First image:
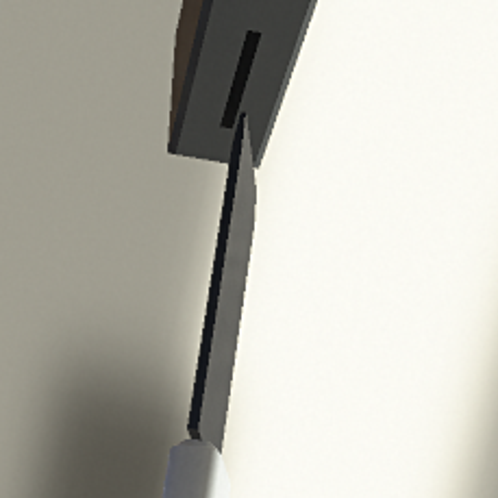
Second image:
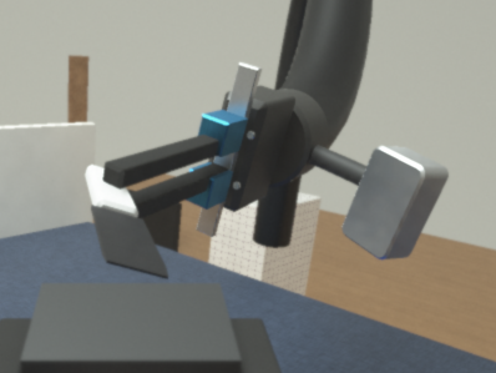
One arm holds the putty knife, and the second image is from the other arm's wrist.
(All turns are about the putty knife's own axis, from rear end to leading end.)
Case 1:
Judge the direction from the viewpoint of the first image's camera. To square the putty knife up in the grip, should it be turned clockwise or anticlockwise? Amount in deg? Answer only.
10° clockwise

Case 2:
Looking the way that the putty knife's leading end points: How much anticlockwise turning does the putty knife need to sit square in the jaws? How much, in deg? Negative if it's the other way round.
-10

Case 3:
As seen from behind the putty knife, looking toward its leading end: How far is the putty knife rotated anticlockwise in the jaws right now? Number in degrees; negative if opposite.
10
